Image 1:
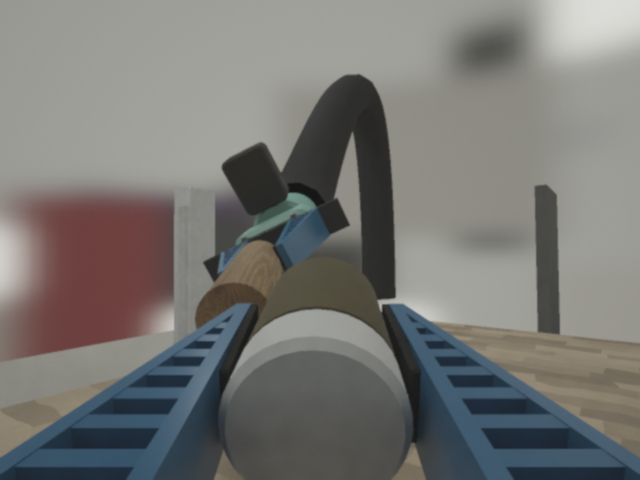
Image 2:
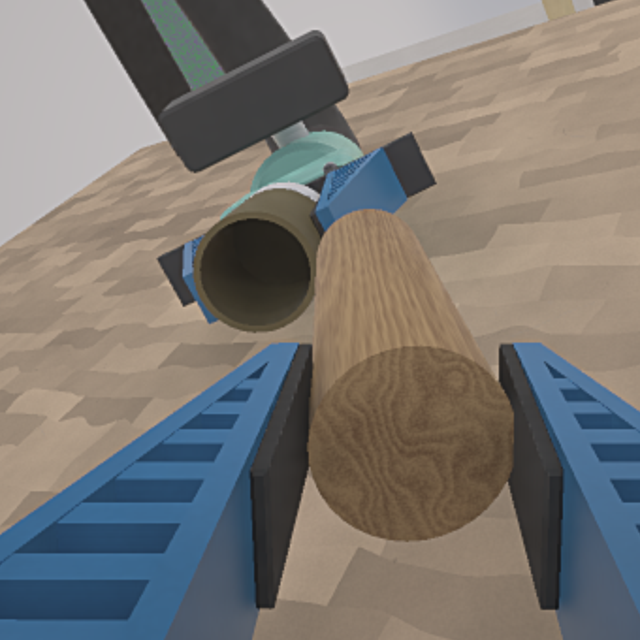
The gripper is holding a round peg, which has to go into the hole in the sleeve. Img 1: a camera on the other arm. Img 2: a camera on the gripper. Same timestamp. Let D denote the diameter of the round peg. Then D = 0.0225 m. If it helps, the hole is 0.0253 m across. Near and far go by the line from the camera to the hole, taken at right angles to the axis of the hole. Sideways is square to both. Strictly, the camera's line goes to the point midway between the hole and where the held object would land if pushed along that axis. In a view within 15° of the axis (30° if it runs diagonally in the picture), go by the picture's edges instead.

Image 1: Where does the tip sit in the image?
(234, 320)
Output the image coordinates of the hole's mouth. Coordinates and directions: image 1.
(323, 310)
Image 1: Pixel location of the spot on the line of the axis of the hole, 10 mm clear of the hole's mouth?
(324, 297)
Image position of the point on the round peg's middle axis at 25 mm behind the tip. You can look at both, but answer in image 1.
(245, 295)
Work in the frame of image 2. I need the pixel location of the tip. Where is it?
(369, 260)
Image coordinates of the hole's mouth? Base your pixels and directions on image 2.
(255, 273)
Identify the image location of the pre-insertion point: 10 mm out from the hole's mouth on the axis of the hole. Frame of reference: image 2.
(245, 285)
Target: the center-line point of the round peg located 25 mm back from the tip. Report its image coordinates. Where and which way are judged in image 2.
(377, 295)
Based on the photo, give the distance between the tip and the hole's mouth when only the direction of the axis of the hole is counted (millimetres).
8.8
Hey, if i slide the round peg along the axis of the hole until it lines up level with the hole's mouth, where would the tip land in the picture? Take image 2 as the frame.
(371, 251)
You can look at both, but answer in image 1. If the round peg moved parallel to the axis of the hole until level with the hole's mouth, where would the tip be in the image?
(226, 333)
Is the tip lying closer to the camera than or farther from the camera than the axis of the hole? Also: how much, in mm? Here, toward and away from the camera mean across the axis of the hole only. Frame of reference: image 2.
16.4 mm closer
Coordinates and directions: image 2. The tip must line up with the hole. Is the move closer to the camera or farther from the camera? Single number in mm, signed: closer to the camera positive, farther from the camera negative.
-16.4
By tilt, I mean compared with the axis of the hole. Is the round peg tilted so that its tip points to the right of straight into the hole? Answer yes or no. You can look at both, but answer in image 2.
no
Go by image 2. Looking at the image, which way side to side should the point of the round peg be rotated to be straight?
Right
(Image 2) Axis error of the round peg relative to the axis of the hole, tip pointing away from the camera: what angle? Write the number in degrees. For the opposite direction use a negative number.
3
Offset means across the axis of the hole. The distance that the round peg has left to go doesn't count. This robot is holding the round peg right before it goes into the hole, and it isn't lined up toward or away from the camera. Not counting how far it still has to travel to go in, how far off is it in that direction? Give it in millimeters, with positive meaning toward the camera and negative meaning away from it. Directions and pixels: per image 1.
-15.7 mm
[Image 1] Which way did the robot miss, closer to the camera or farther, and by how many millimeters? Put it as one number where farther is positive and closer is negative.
+15.7 mm
